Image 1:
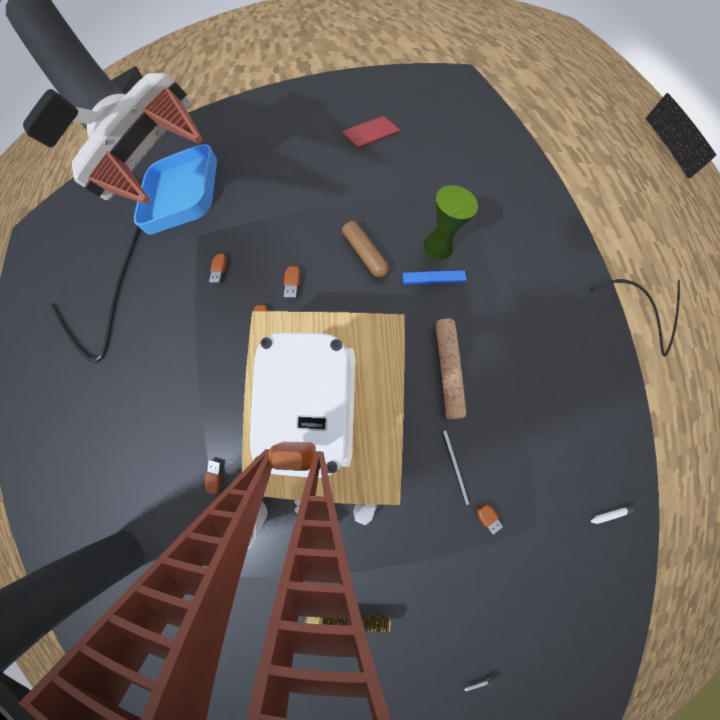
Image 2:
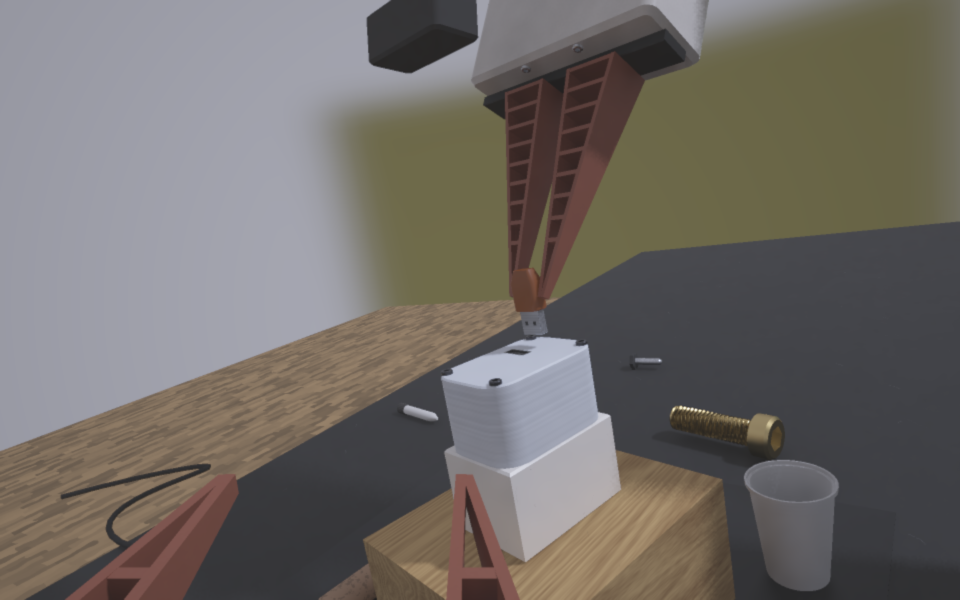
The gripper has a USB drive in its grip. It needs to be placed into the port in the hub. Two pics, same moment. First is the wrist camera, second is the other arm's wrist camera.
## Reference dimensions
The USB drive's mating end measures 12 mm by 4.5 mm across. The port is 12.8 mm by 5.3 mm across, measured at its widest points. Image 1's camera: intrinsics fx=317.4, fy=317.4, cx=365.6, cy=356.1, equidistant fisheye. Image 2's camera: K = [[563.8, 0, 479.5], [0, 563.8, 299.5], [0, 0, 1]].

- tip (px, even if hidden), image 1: (301, 449)
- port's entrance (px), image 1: (311, 423)
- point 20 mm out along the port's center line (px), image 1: (302, 424)
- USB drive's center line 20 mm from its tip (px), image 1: (293, 455)
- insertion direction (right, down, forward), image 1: [0.00, 0.17, 0.99]
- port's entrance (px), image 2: (517, 352)
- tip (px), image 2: (536, 333)
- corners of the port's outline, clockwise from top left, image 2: (504, 352), (512, 349), (530, 351), (522, 355)
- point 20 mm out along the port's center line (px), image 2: (510, 312)
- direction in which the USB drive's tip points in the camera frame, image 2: [0.20, 0.97, 0.14]
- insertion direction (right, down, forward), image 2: [0.17, 0.97, 0.17]
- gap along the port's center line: 6.2 mm
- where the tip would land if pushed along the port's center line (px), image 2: (538, 345)
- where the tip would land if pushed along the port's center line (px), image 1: (304, 447)
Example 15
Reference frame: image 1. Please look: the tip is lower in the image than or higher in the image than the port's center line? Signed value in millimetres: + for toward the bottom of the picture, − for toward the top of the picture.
11.3
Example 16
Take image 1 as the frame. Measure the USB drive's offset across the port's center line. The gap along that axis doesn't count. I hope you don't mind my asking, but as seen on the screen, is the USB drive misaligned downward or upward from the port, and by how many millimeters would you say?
Downward, 11.3 mm
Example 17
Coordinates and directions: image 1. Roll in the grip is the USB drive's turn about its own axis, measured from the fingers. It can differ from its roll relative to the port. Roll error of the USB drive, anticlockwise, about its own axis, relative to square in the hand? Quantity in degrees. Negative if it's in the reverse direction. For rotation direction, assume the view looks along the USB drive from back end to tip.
0
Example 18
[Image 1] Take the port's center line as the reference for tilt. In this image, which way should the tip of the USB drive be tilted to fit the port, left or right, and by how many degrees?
Right, 3 degrees
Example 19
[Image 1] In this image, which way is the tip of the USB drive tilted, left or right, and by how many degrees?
Left, 3 degrees
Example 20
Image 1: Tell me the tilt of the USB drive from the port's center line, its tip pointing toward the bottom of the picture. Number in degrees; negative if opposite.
0
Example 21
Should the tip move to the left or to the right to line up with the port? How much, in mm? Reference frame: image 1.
3.2 mm right
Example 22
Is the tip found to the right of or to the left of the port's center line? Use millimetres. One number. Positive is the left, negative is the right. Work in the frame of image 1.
3.2
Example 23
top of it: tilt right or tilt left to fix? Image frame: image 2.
right
